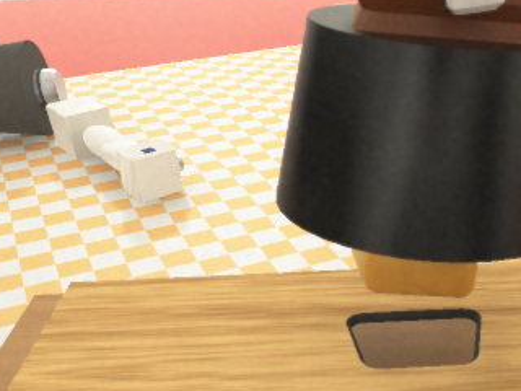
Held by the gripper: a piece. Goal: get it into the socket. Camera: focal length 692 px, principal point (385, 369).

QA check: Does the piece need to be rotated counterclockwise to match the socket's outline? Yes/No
Yes
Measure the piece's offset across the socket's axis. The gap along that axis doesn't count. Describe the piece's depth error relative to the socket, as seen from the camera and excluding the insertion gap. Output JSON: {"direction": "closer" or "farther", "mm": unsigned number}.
{"direction": "farther", "mm": 2.7}
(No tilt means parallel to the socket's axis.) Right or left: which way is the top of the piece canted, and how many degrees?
Right, 5 degrees
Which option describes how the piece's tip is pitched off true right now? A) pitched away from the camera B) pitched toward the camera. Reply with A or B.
B
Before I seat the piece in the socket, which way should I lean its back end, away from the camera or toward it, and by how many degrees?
Toward the camera, by 3 degrees.
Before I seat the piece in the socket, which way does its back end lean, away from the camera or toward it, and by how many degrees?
Away from the camera, by 3 degrees.
